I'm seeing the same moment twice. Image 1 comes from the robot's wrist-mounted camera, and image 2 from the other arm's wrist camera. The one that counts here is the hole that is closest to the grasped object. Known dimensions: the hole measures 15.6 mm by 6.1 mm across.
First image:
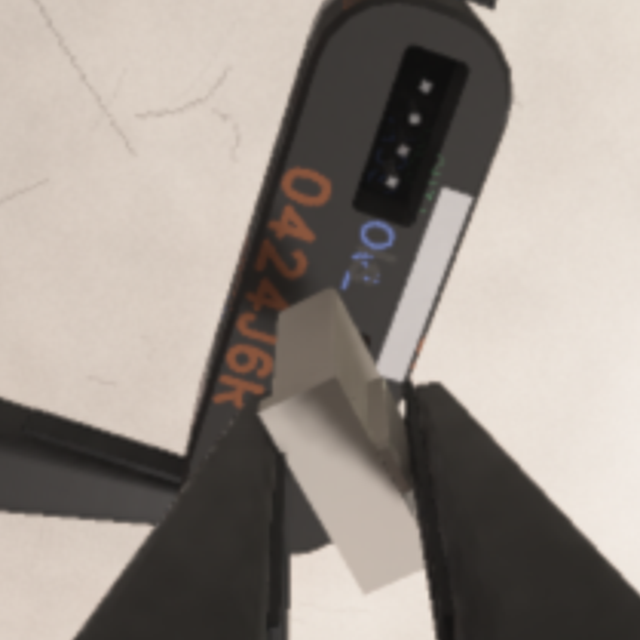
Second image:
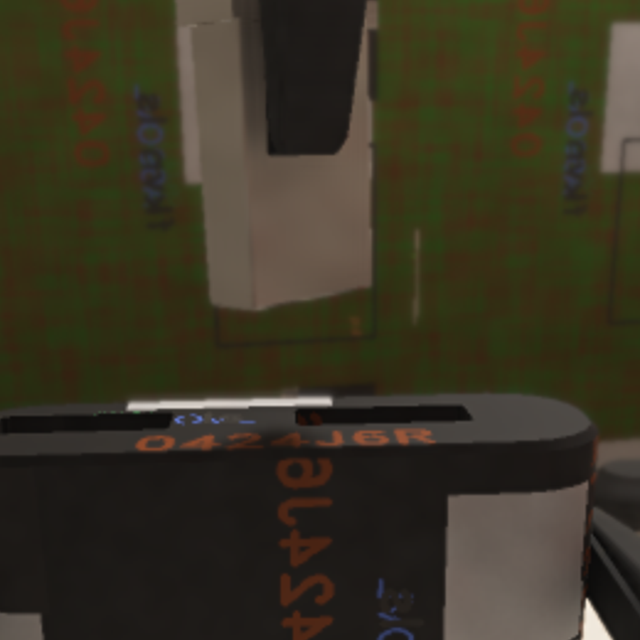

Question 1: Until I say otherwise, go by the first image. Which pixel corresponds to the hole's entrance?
[317, 398]
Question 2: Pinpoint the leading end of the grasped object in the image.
[344, 372]
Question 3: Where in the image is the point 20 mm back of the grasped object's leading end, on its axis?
[349, 472]
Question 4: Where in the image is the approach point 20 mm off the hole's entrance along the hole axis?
[317, 497]
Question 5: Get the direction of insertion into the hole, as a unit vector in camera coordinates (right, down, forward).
[-0.04, -0.42, 0.90]
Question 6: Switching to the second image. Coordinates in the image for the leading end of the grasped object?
[294, 296]
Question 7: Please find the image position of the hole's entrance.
[382, 414]
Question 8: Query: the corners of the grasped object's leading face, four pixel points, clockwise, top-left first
[207, 306], [328, 283], [374, 287], [254, 311]
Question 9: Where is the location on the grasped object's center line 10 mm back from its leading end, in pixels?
[288, 173]
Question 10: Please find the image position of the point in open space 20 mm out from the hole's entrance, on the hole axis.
[383, 179]
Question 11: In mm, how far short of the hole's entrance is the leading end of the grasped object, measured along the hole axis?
10.6 mm
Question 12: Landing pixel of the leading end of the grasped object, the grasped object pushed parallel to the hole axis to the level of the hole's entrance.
[297, 417]
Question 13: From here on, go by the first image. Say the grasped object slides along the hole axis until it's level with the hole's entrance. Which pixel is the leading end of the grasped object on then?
[342, 328]
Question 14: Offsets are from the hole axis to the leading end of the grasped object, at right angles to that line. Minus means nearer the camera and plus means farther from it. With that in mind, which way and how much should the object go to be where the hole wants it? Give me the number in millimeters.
+7.2 mm
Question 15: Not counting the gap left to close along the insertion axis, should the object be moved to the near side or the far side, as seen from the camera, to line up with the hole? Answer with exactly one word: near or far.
far
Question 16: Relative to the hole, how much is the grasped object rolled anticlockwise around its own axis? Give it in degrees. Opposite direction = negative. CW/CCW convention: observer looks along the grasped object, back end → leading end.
45
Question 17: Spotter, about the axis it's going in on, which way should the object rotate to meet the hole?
Clockwise
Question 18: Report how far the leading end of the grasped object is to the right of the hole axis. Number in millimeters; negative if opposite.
2.5
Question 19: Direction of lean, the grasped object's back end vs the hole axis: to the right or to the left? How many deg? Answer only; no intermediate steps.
0°
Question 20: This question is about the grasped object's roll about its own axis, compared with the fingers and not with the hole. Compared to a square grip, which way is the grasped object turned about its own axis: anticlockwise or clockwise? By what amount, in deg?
Anticlockwise, 23°
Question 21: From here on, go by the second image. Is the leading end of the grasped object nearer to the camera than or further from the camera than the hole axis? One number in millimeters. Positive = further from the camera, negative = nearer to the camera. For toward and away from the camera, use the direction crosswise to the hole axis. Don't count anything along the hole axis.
-0.5
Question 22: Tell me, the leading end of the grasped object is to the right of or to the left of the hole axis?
Left
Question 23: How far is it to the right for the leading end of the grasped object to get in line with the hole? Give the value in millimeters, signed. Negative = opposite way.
7.6
